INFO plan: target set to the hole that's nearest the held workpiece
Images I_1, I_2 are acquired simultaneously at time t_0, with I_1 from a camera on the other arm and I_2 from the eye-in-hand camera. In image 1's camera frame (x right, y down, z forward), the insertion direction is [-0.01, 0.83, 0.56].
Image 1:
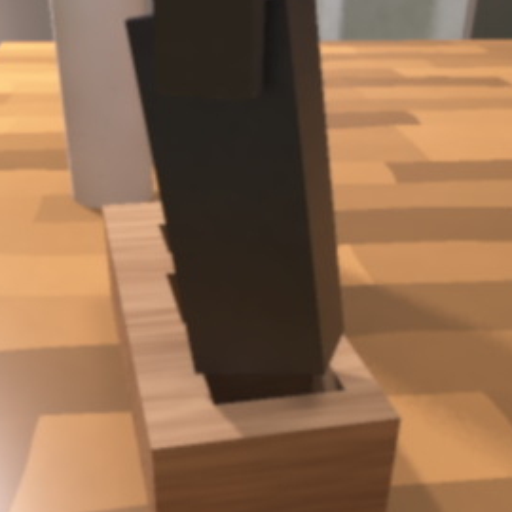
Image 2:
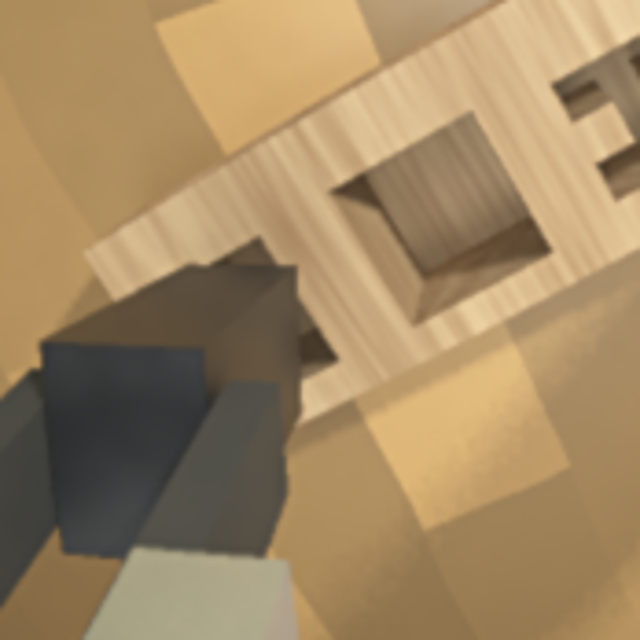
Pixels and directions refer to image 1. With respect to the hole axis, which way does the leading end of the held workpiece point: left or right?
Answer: Right
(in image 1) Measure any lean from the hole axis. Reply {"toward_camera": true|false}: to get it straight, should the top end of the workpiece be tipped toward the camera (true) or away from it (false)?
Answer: {"toward_camera": true}
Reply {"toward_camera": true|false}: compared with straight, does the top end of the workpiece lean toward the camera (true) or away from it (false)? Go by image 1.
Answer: {"toward_camera": false}
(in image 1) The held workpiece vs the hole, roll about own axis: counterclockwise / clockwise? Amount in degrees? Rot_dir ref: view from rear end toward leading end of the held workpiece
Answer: 29.7° clockwise
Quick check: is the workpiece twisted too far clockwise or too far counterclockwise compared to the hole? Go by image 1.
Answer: clockwise
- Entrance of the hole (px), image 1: (268, 371)
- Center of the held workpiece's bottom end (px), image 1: (271, 353)
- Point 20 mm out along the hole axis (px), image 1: (270, 306)
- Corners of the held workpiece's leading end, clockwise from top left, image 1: (227, 334), (342, 333), (323, 375), (197, 374)
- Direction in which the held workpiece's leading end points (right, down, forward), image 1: [0.14, 0.86, 0.49]
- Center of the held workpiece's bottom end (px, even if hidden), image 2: (244, 338)
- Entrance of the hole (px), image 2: (254, 324)
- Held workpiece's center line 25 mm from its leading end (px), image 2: (219, 364)
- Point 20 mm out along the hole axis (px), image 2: (233, 357)
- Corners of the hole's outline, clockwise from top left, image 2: (168, 287), (259, 234), (341, 361), (250, 407)
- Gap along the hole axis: 6.5 mm
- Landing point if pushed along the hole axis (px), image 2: (251, 328)
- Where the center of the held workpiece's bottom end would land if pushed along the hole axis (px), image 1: (270, 373)
